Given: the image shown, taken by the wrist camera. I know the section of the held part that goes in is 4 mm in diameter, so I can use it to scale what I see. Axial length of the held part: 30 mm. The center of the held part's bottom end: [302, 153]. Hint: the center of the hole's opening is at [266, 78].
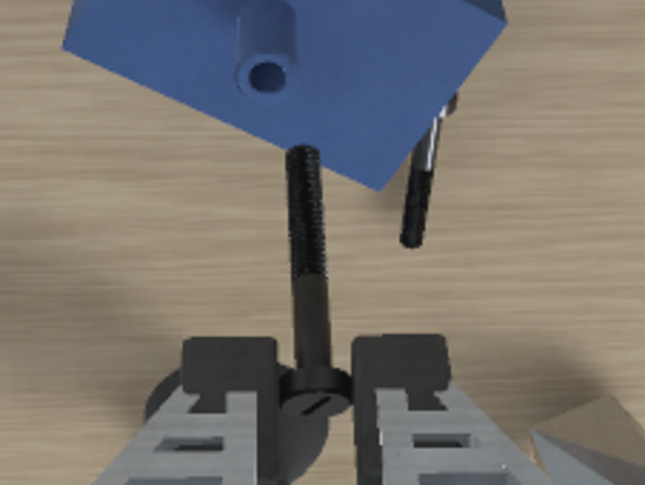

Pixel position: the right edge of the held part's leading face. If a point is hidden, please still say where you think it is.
[320, 152]

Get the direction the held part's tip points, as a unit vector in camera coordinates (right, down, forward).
[-0.05, -0.86, 0.51]

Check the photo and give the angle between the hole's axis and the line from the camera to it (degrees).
32.6 degrees

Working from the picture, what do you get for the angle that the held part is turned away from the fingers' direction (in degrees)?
20.8 degrees

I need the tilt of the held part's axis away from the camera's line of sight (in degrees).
56.7 degrees

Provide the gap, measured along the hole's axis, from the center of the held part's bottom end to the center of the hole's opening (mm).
15 mm

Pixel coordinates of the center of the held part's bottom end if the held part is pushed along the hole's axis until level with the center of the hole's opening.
[300, 82]

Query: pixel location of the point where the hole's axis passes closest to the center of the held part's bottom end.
[266, 149]

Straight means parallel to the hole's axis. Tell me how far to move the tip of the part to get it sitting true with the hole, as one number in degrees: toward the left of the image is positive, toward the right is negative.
-1.8°

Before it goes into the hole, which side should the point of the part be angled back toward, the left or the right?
It should be angled back toward the right.

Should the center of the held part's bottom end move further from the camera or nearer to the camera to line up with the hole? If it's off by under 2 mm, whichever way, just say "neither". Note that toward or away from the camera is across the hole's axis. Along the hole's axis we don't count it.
neither

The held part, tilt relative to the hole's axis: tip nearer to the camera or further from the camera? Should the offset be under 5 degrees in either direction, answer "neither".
nearer

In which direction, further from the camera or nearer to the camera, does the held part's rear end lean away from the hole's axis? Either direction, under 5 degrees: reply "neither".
further
